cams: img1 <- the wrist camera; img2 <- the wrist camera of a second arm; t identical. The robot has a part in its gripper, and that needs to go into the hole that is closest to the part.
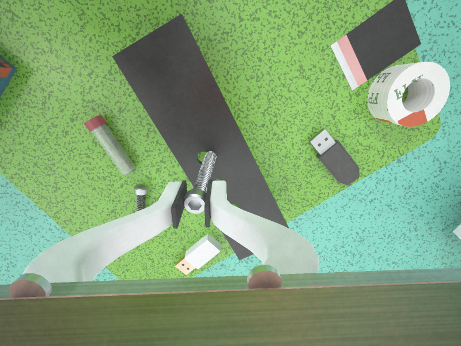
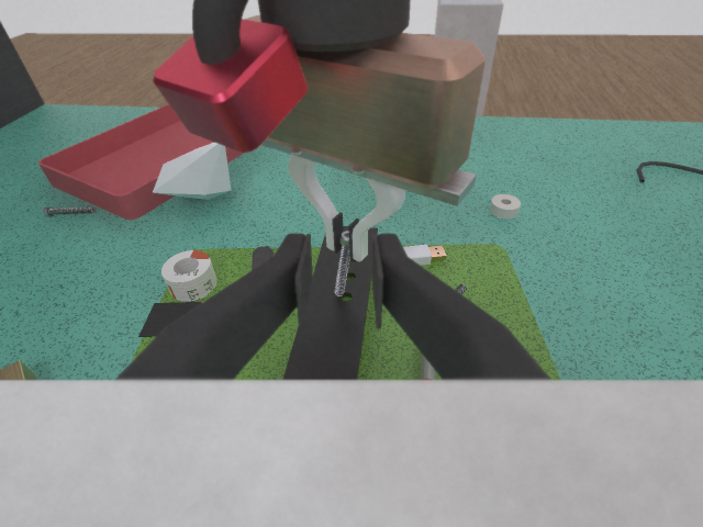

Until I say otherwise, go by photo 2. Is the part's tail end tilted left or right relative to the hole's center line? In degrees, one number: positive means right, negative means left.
10
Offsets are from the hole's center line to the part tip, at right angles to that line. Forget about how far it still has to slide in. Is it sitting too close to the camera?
No
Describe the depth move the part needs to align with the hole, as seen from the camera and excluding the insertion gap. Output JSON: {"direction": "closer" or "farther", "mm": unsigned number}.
{"direction": "closer", "mm": 1.2}
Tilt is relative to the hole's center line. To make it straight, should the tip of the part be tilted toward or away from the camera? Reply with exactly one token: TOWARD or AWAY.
AWAY
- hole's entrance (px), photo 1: (203, 158)
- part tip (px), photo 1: (211, 155)
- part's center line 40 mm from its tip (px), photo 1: (196, 199)
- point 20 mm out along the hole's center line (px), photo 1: (200, 170)
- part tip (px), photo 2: (339, 293)
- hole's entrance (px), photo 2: (346, 296)
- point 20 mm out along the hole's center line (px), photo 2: (345, 273)
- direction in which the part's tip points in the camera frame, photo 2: [-0.14, 0.78, 0.61]
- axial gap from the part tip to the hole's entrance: 2.2 mm
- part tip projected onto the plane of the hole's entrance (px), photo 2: (339, 295)
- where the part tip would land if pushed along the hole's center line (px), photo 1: (211, 154)
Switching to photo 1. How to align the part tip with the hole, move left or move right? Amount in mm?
left, 3.7 mm
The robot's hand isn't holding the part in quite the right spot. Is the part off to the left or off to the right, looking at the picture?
It's off to the right.
